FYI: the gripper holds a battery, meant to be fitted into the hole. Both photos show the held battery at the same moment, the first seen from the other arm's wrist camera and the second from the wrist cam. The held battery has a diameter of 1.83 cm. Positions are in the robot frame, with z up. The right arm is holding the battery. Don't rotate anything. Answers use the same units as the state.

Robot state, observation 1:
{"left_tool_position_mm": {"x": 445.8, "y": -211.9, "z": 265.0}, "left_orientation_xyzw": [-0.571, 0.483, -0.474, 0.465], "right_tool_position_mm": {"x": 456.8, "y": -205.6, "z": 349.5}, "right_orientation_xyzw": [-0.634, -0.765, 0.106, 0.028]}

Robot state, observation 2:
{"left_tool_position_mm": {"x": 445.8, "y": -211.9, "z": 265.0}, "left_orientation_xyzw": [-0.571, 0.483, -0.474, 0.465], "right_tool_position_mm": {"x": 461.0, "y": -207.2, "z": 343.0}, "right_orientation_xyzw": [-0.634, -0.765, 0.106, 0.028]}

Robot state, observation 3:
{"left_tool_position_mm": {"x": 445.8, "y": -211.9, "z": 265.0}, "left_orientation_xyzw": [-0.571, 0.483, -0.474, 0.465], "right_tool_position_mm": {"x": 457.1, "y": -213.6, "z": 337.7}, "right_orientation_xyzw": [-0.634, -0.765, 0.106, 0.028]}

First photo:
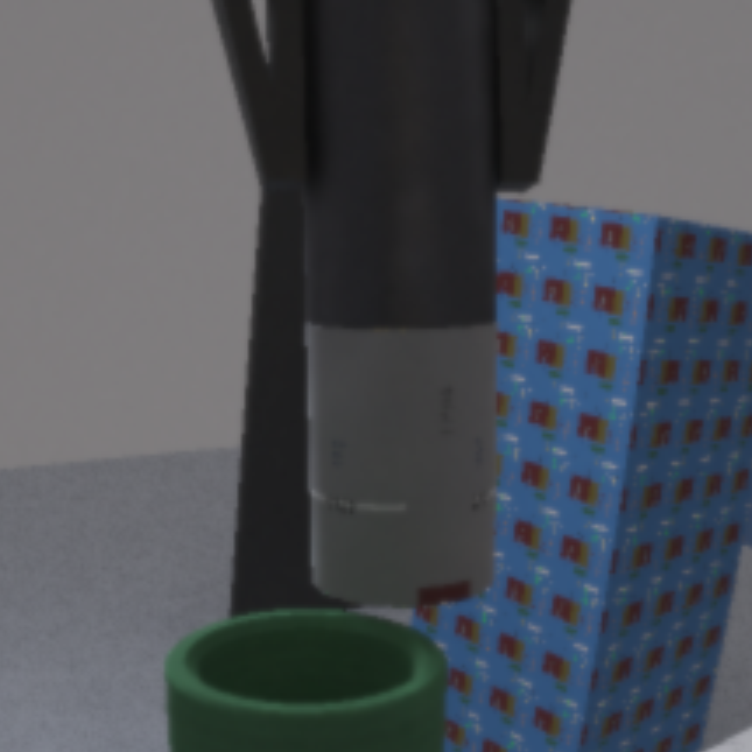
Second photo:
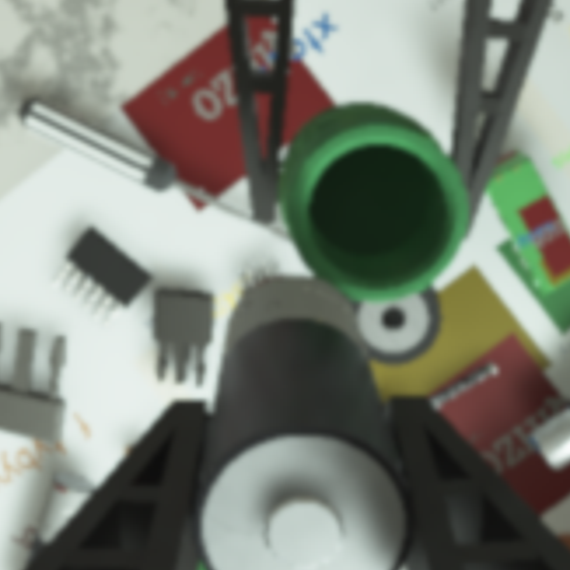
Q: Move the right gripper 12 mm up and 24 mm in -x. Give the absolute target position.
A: {"x": 433.1, "y": -213.6, "z": 349.7}
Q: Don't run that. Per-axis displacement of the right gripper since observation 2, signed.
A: {"x": -3.9, "y": -6.4, "z": -5.3}
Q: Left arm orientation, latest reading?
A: [-0.571, 0.483, -0.474, 0.465]
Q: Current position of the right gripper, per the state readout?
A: {"x": 457.1, "y": -213.6, "z": 337.7}
